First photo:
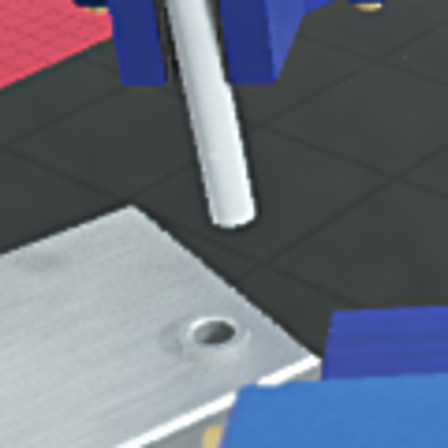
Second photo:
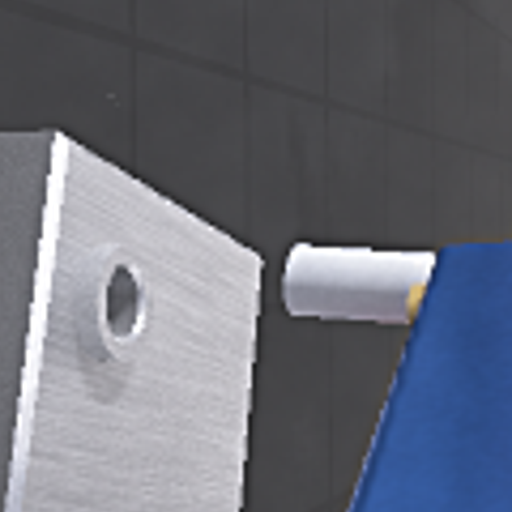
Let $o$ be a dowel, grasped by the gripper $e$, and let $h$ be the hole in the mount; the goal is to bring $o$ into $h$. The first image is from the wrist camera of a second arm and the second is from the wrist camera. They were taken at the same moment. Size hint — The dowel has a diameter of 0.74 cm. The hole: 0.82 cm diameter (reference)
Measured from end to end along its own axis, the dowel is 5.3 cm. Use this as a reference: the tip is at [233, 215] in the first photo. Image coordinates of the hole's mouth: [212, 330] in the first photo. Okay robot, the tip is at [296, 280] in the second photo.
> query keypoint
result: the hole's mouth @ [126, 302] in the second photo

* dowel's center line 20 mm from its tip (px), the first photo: [212, 114]
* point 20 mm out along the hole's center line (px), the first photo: [199, 239]
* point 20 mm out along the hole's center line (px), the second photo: [295, 300]
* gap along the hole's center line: 0.0226 m
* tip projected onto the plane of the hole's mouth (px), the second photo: [96, 283]
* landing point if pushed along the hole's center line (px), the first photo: [247, 318]
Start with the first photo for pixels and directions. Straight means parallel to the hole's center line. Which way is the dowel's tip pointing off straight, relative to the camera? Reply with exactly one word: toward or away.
toward
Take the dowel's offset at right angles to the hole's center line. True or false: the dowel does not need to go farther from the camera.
True
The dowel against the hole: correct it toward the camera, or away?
toward the camera
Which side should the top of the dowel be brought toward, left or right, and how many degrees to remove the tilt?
Right, 3°
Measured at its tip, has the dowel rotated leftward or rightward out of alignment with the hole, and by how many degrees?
Rightward, 3°
